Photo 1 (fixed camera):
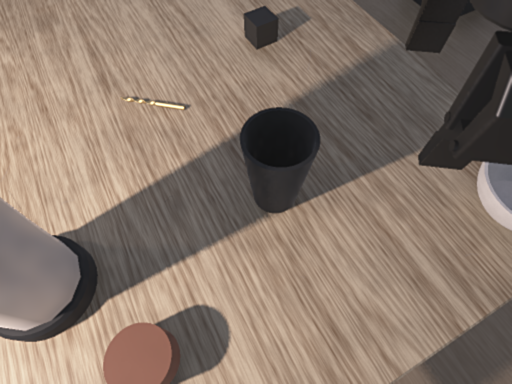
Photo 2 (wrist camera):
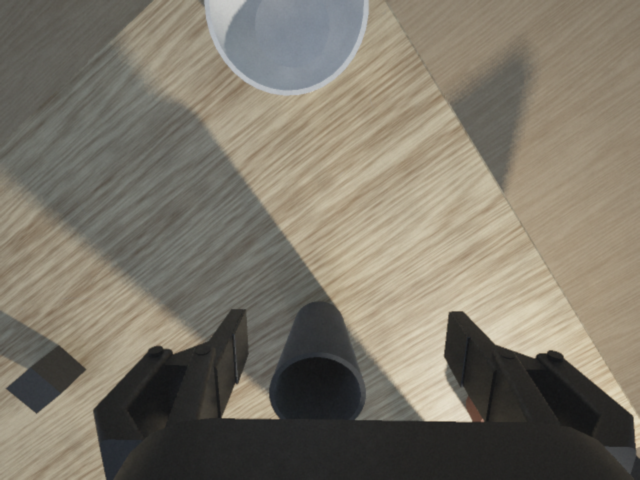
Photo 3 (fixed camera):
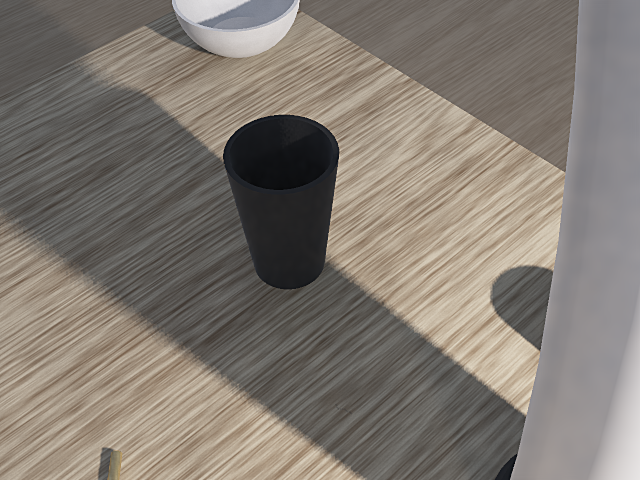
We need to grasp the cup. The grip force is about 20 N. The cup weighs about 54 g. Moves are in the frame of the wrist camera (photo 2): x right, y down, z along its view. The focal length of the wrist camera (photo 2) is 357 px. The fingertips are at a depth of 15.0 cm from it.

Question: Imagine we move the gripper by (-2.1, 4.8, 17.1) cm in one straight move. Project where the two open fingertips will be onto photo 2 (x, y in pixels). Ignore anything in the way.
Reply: (263, 336) and (355, 337)

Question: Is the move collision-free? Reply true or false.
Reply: false
